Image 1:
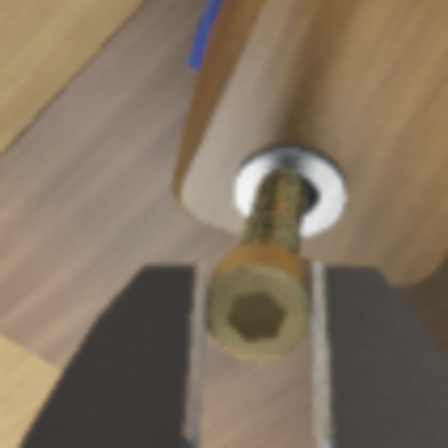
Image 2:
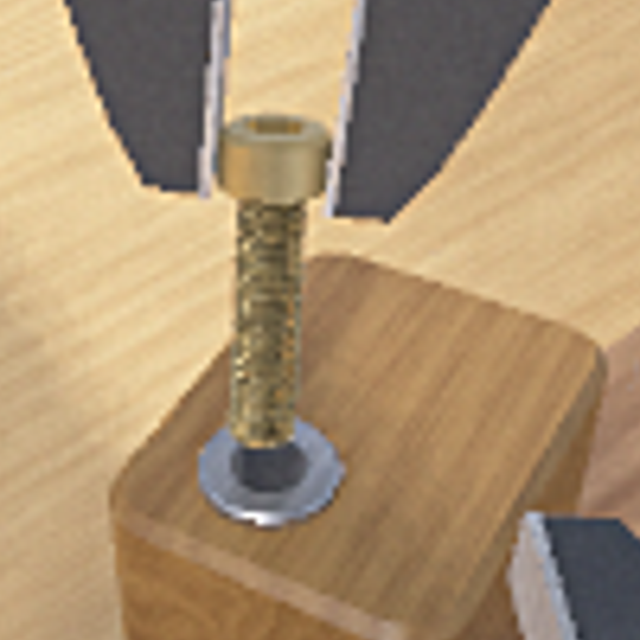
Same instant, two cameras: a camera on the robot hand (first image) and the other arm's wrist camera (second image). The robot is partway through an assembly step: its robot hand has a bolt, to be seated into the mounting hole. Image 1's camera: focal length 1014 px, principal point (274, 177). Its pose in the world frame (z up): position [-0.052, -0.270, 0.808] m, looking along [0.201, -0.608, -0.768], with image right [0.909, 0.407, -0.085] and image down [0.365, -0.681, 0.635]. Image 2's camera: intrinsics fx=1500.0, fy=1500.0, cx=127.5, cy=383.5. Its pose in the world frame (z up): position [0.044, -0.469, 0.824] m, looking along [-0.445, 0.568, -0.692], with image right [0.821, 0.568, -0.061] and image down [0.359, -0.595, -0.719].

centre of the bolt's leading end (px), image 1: (280, 192)
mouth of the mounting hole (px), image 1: (290, 196)
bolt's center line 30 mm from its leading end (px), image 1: (262, 286)
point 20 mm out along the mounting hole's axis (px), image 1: (279, 291)
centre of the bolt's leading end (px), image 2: (261, 433)
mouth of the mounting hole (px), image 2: (269, 464)
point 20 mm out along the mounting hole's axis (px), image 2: (269, 339)
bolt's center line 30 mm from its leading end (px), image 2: (272, 193)
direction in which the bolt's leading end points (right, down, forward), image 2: [0.00, 0.90, 0.44]
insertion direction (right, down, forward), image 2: [0.06, 0.72, 0.69]
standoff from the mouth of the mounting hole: 2 mm
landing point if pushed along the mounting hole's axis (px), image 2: (261, 446)
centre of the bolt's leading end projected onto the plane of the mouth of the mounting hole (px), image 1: (281, 181)
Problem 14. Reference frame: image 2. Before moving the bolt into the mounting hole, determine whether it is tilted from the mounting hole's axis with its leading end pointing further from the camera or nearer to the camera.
nearer
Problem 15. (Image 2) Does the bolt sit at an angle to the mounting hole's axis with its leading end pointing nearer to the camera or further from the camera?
nearer
